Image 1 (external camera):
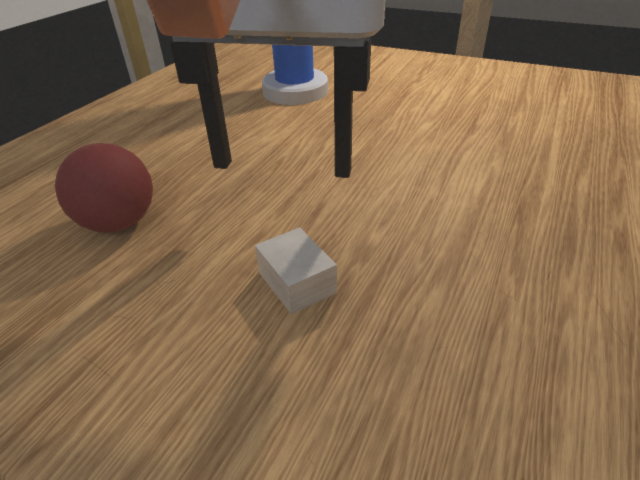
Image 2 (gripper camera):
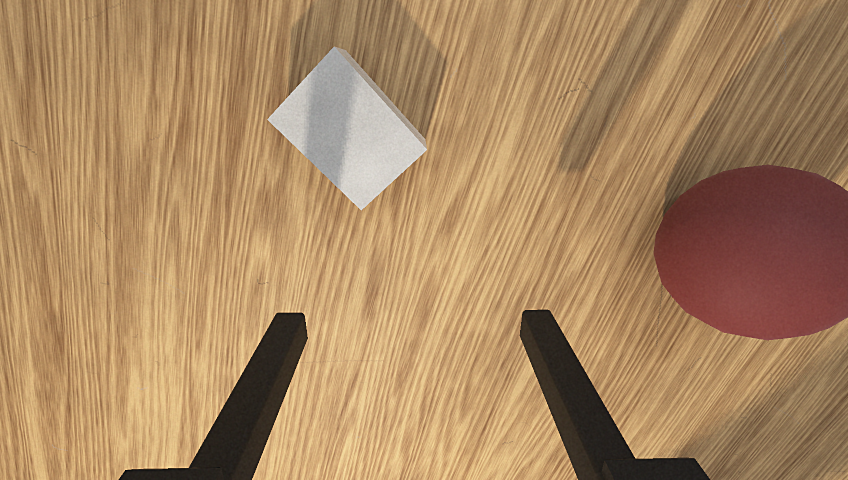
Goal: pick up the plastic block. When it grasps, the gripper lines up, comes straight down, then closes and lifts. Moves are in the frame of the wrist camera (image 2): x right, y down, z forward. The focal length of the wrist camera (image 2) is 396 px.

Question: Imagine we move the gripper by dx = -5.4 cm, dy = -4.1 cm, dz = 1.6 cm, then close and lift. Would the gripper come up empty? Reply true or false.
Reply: true
